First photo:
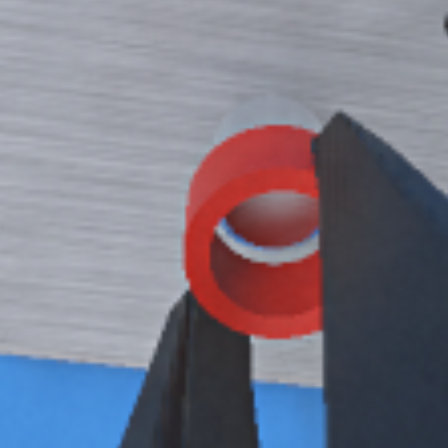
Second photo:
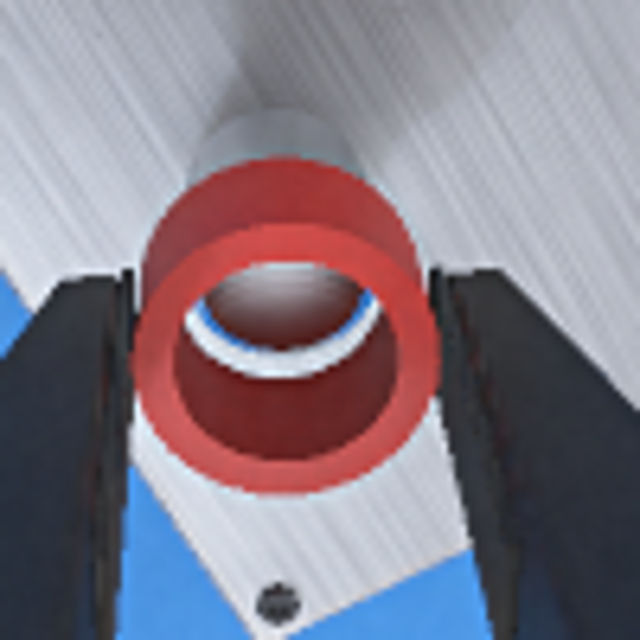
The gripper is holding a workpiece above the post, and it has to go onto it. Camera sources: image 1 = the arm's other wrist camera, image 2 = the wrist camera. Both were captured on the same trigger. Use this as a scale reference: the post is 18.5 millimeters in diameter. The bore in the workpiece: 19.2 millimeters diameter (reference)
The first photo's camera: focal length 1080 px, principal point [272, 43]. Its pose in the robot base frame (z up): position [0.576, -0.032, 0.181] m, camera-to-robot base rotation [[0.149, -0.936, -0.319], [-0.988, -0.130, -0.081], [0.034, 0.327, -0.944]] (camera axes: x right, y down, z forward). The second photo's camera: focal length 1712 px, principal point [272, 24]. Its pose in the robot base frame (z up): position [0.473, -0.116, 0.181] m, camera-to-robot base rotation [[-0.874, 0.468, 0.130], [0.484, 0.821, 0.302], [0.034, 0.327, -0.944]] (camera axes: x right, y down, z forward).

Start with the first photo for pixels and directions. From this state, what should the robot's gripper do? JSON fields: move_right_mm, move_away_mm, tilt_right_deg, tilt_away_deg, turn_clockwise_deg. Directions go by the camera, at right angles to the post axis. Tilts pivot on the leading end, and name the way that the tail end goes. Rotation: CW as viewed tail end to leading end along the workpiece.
{"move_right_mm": -0.2, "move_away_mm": 0.2, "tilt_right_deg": 0, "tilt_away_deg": 0, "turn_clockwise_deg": 0}

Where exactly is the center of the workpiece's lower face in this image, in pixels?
[276, 206]

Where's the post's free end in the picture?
[274, 201]

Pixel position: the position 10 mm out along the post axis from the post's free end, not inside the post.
[276, 235]

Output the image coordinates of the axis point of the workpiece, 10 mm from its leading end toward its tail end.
[279, 240]

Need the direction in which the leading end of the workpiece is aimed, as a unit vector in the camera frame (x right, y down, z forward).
[-0.04, -0.33, 0.94]

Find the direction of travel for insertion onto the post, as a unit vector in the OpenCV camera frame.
[-0.03, -0.33, 0.94]

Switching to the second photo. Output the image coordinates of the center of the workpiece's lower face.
[280, 286]

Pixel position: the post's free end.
[282, 276]

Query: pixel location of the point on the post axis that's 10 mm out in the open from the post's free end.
[287, 329]

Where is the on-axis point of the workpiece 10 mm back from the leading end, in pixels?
[284, 340]

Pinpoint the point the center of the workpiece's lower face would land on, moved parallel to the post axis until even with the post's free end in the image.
[279, 276]

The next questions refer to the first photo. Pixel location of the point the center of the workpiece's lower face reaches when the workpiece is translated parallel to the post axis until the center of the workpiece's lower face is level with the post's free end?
[275, 200]

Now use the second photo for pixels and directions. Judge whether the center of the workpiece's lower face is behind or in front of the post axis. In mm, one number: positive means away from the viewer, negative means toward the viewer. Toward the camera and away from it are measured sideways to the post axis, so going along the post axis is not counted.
-0.1
